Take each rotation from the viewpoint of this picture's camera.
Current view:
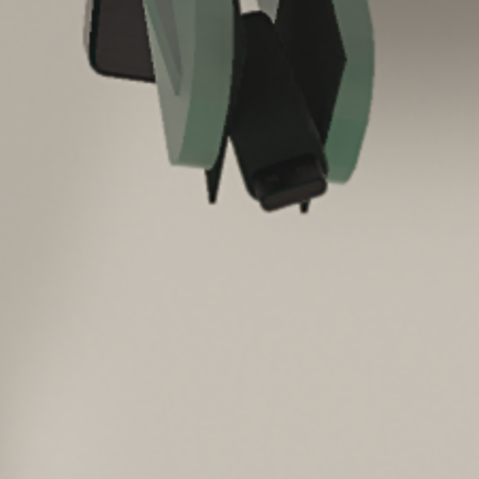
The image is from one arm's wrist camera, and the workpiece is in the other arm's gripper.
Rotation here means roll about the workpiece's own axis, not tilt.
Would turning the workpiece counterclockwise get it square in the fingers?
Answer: no

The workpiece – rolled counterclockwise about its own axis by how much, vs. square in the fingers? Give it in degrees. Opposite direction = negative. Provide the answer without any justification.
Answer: 26
